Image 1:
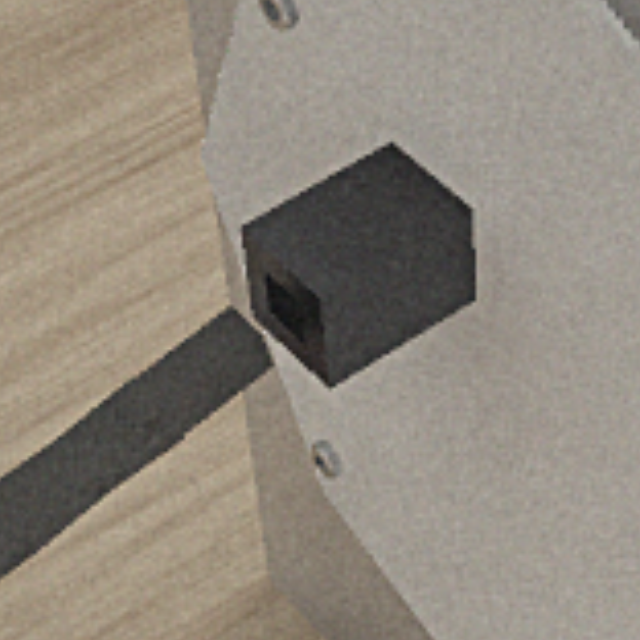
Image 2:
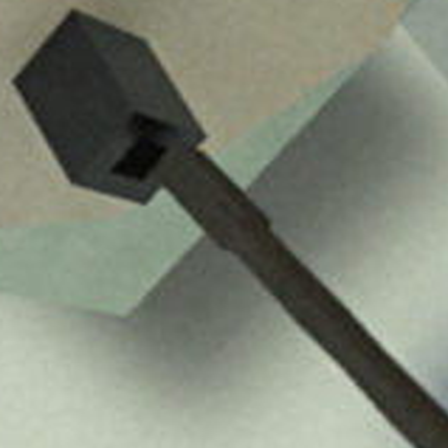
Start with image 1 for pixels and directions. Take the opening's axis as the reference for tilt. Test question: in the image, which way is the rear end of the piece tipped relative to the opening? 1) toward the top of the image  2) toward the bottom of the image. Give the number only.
2
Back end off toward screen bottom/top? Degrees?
Toward screen bottom, 7°
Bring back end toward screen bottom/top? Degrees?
Toward screen top, 7°
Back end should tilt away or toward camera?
toward
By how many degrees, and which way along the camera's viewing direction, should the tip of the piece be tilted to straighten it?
8° away from the camera
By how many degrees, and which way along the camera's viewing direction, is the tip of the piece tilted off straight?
8° toward the camera
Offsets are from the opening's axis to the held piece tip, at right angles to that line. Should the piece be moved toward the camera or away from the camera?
toward the camera
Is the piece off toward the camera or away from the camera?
away from the camera
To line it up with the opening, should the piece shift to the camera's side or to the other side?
the camera's side
